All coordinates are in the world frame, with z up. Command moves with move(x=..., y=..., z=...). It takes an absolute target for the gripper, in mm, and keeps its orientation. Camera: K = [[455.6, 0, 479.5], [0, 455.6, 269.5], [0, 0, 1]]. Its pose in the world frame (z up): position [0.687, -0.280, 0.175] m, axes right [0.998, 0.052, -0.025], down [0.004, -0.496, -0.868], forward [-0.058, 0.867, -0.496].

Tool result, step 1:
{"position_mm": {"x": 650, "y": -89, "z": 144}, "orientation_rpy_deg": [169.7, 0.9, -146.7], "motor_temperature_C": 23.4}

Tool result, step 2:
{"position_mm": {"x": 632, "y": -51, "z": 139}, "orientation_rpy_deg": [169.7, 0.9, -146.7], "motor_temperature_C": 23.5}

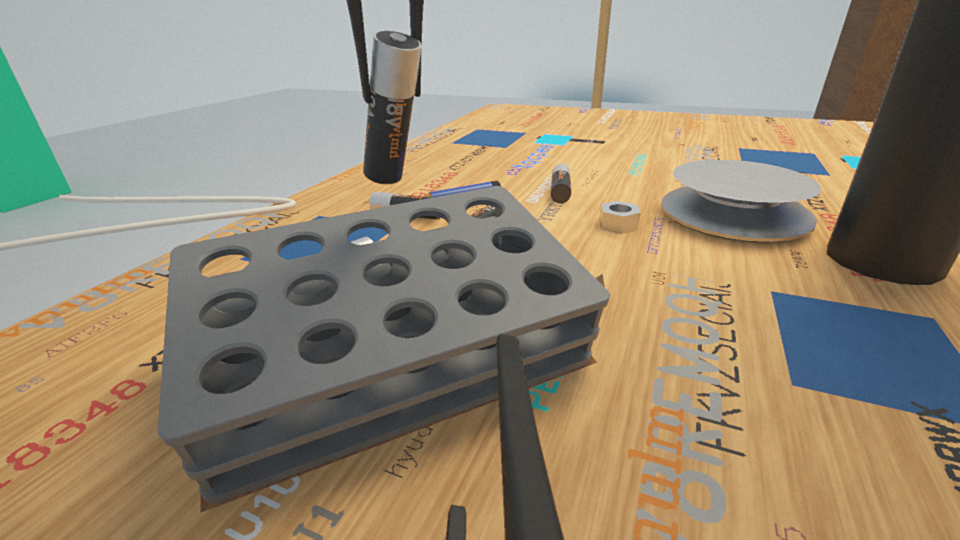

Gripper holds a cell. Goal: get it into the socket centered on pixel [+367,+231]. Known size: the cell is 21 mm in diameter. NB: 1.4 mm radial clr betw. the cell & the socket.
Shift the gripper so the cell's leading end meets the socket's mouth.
move(x=620, y=-55, z=107)

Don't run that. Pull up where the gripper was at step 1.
{"x": 650, "y": -89, "z": 144}

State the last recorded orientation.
[169.7, 0.9, -146.7]

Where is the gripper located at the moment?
{"x": 632, "y": -51, "z": 139}
